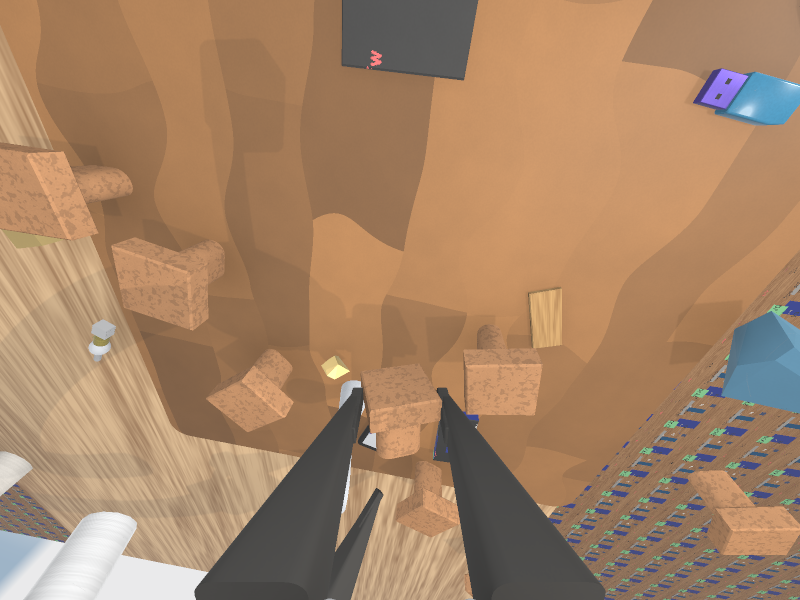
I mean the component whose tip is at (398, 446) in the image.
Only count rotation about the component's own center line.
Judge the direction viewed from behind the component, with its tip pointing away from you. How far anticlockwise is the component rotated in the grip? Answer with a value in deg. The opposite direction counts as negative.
14
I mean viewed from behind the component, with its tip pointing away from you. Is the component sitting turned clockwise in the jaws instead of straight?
No
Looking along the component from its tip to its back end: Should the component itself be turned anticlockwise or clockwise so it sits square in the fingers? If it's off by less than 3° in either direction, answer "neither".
Anticlockwise
